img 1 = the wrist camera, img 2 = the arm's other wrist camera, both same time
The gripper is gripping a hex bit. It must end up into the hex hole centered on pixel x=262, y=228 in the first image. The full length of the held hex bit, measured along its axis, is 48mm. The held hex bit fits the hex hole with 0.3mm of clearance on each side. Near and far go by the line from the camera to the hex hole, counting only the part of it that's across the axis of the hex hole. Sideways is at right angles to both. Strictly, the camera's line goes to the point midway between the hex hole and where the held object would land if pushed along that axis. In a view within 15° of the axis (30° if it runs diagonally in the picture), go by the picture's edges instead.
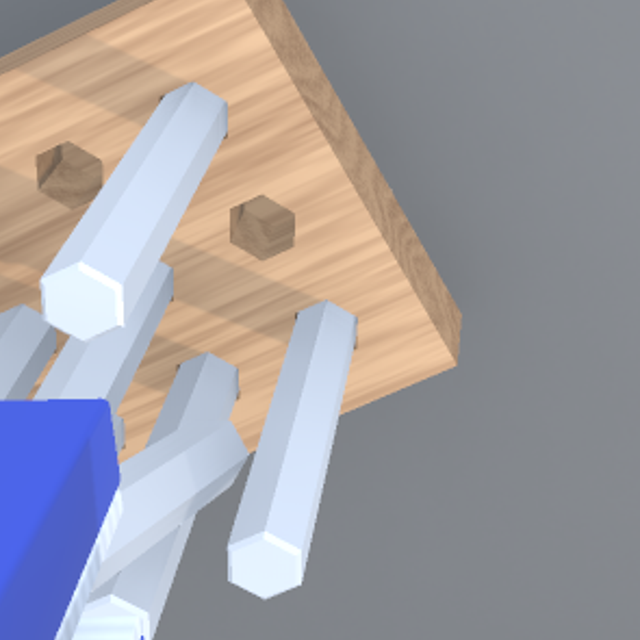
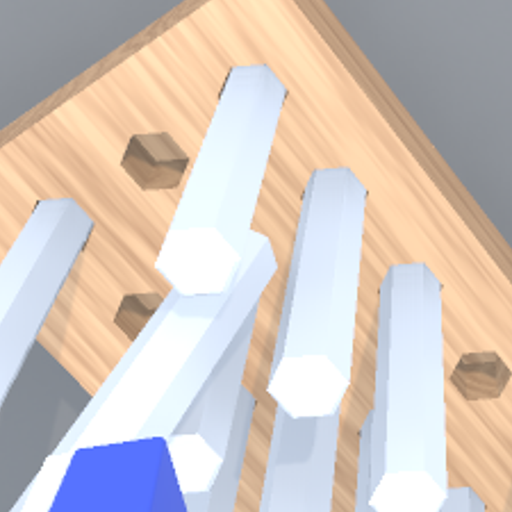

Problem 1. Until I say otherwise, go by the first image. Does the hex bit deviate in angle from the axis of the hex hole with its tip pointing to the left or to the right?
right
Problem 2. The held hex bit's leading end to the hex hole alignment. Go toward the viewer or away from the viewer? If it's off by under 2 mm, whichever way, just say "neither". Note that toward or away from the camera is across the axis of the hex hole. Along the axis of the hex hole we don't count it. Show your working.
The first image: tip at [214, 451], hex hole at [262, 228]
The second image: tip at [246, 249], hex hole at [155, 161]
Let g be the gap along the axis, d the offset away from the first image's camera, and s the offset to the right in the first image
s ≈ 3.2 mm
In the first image it looks 20.7 mm out along the axis: 0.46 g + 0.89 d - 0.02 s = 20.7
In the second image it looks 4.0 mm out along the axis: 0.43 g - 0.22 d - 0.88 s = 4.0
Solving: g = 22.0 mm, d = 12.0 mm
Answer: toward
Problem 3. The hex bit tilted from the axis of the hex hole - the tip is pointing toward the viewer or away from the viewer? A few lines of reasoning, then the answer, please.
Tip at [214, 451]
10 mm back along its center line: [172, 480]
If it were straight, that would be at [191, 517]
The difference has a component of 24.7 px toward the viewer
At about 9.59 px/mm, that's 24.7 / 9.59 = 2.6 mm
Its back end leans asin(2.6 / 10) = 15° that way, so its tip points away from the viewer
Answer: away
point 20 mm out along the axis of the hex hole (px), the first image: [224, 322]
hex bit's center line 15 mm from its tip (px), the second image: [173, 354]
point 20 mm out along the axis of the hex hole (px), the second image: [116, 244]
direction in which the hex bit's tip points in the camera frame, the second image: [0.27, -0.57, 0.77]
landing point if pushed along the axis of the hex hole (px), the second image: [270, 157]
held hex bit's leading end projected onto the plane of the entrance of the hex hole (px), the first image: [256, 333]
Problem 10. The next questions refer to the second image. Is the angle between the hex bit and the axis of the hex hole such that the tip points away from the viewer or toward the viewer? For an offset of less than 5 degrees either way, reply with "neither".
toward
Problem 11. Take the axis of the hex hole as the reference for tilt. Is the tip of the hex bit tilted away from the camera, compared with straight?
No
